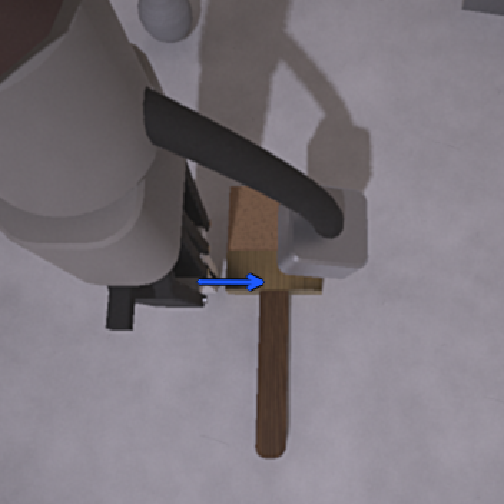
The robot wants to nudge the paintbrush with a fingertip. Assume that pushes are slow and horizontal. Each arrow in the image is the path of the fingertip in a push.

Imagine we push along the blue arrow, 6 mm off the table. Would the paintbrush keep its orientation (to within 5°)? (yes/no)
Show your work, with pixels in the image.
The push goes from (199, 281) to (260, 282).
In the image, it goes mostly right.
The center of mass is at (274, 283).
The push's line passes through the center of mass.
Pushing right, through the center of mass, slides it with almost no turn.
Answer: yes
